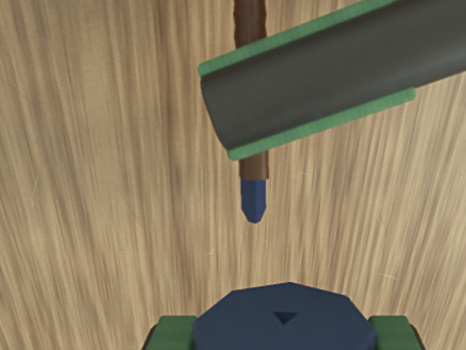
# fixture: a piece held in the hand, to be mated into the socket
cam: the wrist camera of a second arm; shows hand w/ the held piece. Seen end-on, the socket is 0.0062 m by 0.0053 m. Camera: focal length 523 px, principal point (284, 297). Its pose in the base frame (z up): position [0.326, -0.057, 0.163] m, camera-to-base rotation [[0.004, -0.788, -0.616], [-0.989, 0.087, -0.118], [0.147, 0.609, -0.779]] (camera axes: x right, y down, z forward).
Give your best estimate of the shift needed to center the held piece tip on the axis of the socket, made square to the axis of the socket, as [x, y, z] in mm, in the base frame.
[0.1, -5.7, 0.9]
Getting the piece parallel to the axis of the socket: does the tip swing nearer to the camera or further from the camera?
further
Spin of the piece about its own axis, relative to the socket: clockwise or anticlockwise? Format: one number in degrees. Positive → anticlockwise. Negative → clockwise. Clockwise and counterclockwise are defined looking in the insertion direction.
15.1
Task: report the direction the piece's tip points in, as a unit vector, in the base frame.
[-0.95, 0.04, 0.30]
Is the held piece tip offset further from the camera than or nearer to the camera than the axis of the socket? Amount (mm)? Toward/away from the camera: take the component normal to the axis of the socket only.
0 mm
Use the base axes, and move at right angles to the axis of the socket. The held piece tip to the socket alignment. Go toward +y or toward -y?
-y
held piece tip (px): (254, 222)
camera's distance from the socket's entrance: 11.4 cm
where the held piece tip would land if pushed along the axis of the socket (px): (258, 316)
